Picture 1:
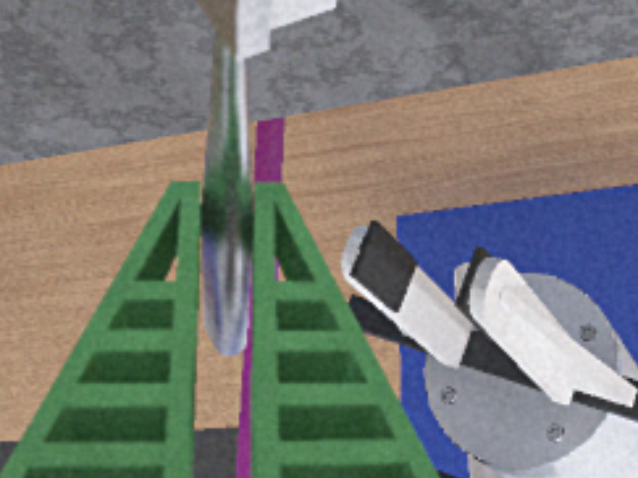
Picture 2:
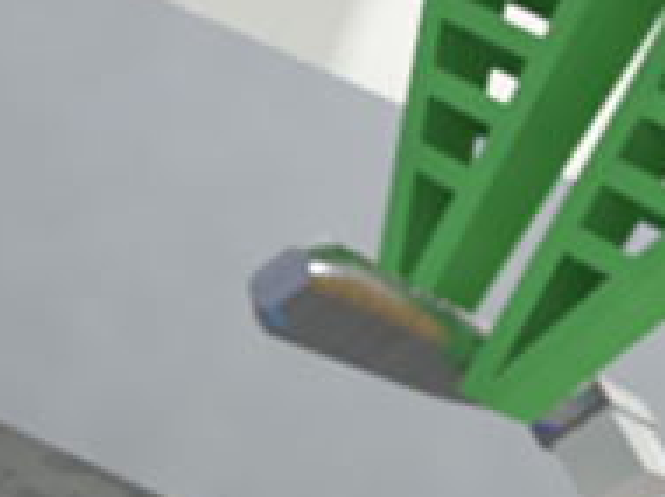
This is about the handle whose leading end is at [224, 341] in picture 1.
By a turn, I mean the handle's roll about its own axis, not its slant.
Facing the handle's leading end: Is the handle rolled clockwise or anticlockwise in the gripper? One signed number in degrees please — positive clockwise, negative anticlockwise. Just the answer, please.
27
